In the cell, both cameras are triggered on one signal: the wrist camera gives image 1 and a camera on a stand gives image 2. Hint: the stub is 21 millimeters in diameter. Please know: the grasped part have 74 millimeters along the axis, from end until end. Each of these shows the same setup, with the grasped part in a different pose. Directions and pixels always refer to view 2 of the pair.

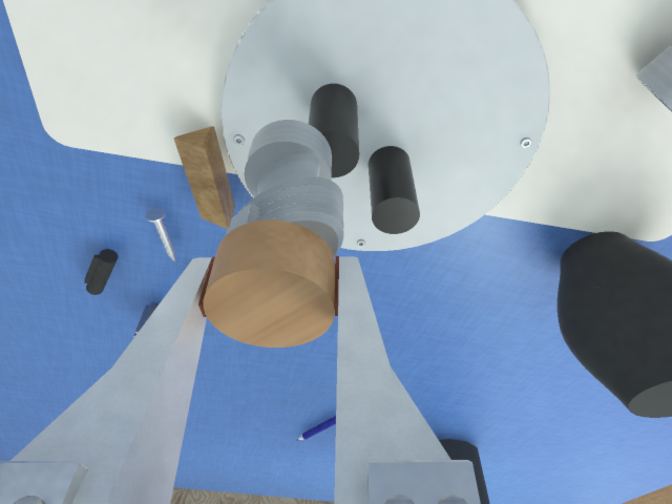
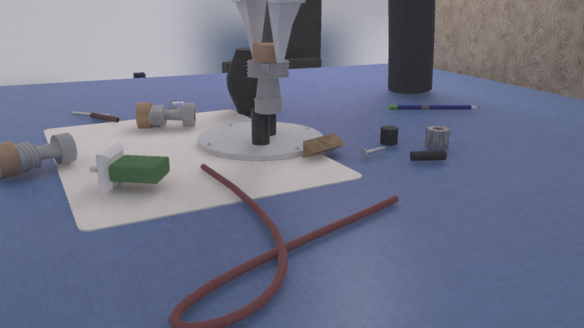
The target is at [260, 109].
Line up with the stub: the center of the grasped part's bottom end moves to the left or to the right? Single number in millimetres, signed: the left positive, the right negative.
9.5
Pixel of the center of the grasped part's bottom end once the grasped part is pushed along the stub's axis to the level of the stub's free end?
[268, 111]
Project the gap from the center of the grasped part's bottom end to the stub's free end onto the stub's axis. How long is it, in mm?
0.3 mm

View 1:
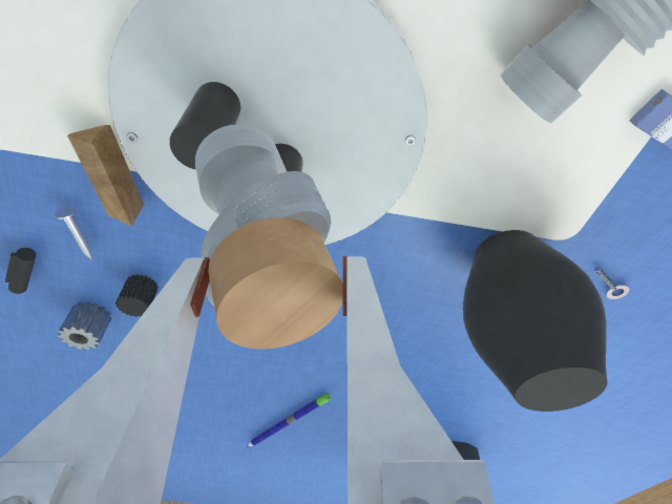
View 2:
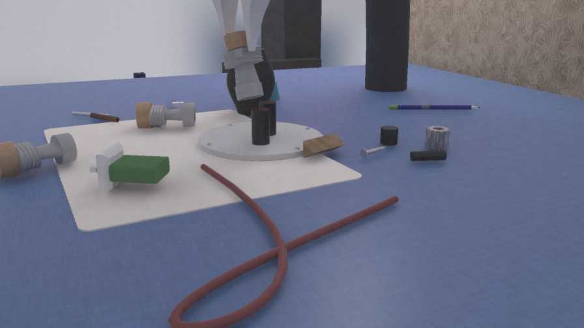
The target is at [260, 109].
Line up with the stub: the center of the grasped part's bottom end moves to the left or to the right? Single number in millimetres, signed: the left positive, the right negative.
-11.1
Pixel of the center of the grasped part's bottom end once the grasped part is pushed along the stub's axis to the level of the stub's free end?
[250, 106]
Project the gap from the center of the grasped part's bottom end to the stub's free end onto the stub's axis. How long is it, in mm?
10.7 mm

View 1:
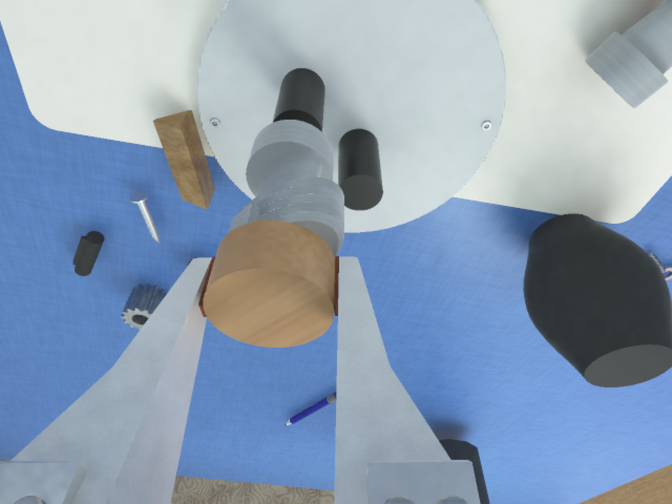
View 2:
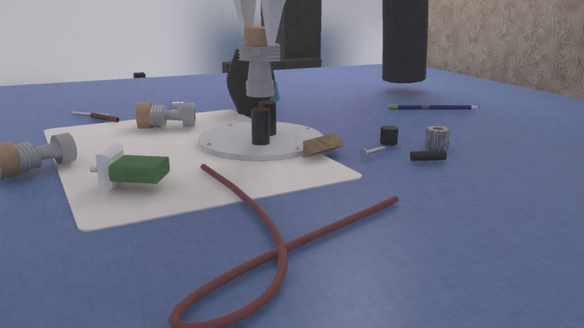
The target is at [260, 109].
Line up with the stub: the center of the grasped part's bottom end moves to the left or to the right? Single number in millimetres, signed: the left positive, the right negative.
0.0
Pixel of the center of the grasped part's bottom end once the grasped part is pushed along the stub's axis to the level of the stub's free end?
[260, 109]
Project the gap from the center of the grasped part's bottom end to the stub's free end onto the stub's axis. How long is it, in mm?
16.8 mm

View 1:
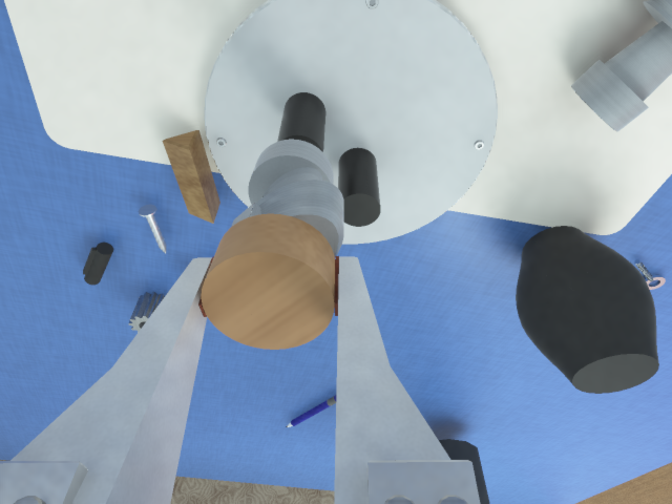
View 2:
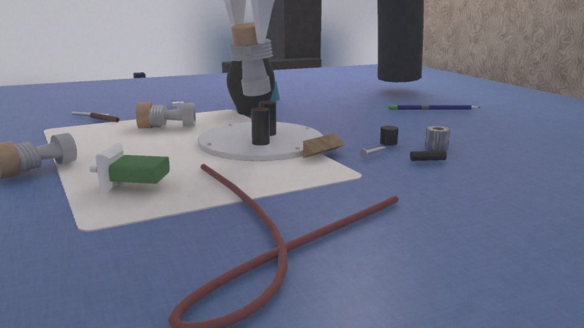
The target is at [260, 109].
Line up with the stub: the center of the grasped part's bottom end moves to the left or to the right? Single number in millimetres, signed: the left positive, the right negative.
-3.4
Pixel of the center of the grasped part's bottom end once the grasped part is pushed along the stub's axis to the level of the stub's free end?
[257, 109]
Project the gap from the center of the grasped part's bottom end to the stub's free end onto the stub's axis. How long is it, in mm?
20.6 mm

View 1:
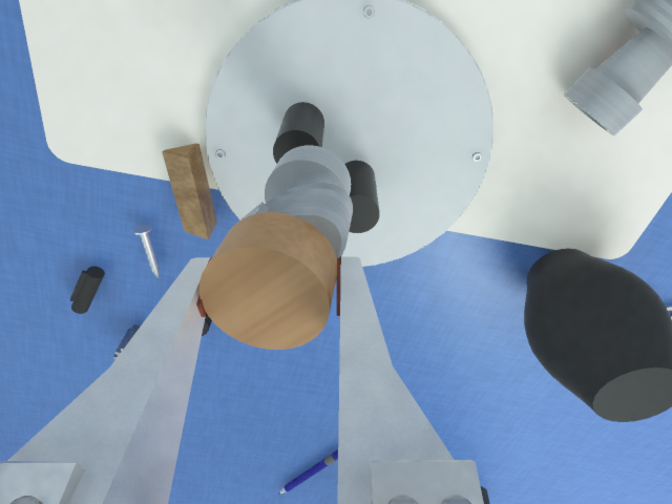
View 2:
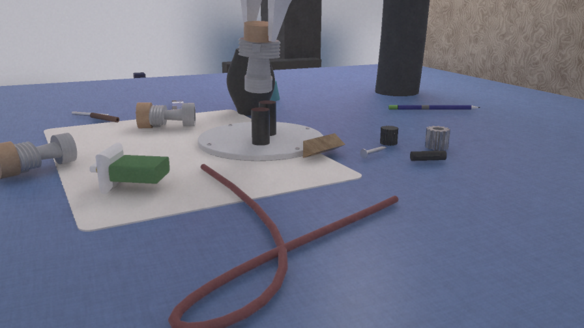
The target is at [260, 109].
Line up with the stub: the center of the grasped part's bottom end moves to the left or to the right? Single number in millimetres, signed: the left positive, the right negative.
-2.0
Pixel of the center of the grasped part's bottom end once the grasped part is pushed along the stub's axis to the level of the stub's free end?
[258, 107]
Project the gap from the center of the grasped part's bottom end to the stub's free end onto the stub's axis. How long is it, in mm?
21.4 mm
